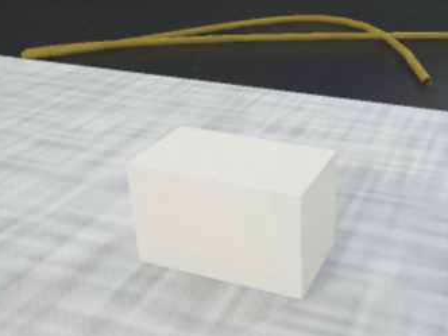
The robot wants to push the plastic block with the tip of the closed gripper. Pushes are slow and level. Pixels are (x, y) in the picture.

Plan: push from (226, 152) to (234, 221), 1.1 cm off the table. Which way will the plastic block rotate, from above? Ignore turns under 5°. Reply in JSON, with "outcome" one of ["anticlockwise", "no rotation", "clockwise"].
{"outcome": "anticlockwise"}
